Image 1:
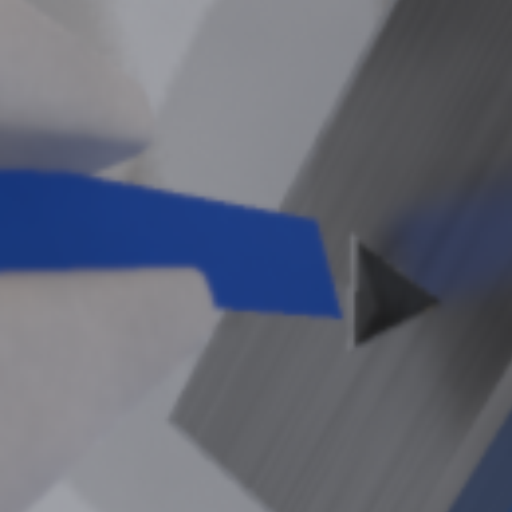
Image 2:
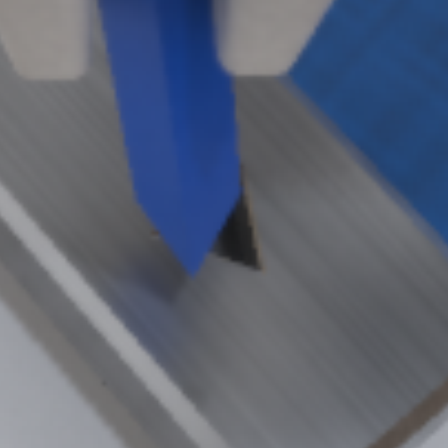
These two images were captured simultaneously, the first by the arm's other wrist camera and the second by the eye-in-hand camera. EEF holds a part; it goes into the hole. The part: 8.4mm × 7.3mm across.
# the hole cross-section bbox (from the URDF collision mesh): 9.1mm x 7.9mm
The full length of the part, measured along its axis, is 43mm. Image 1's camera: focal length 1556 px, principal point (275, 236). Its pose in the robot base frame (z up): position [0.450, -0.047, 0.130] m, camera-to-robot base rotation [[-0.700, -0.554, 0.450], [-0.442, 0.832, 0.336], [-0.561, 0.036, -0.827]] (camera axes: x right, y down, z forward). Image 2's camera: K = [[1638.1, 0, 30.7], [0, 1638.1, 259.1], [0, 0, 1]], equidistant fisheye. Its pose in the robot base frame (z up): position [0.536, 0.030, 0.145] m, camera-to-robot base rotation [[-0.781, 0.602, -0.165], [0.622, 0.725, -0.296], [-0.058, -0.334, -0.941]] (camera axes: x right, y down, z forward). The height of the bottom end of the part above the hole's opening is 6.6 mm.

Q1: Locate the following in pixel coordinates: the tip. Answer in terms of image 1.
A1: (304, 278)
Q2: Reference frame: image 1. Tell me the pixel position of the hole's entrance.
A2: (379, 297)
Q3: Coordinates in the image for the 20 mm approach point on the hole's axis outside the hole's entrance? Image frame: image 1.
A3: (241, 315)
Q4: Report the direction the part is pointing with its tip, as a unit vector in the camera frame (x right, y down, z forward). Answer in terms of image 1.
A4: [0.49, 0.08, 0.87]
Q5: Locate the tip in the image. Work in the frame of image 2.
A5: (190, 223)
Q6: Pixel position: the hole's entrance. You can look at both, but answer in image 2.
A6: (220, 223)
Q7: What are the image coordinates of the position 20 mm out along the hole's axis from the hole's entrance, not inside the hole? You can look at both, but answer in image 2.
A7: (233, 125)
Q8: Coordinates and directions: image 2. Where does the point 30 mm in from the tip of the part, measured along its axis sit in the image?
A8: (161, 8)
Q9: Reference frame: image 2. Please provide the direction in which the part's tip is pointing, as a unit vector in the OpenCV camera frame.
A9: [0.15, 0.43, 0.89]
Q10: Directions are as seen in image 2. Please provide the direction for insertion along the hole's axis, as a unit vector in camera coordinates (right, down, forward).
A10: [0.06, 0.33, 0.94]
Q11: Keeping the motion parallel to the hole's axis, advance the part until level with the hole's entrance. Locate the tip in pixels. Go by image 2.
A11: (187, 252)
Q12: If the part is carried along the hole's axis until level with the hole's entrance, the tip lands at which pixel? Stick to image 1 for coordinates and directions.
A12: (346, 273)
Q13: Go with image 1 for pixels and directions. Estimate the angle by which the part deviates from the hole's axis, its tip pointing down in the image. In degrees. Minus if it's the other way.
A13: 6
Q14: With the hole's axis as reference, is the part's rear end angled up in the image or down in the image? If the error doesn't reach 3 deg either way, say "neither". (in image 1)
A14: Up
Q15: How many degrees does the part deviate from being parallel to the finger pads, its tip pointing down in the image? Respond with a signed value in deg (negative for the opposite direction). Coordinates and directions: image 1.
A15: 7
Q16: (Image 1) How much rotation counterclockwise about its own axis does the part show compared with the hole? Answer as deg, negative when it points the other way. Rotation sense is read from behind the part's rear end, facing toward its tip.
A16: -37
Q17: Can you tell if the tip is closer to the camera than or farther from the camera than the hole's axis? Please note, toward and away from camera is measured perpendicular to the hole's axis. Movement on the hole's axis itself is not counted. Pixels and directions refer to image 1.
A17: Farther
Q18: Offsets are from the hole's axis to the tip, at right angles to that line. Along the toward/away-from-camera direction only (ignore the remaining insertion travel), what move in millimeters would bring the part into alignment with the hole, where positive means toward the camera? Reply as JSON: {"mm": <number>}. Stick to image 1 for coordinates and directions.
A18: {"mm": 2.9}
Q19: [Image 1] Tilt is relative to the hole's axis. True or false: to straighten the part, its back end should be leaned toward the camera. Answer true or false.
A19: false
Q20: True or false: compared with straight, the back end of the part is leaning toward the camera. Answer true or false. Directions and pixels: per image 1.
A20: true
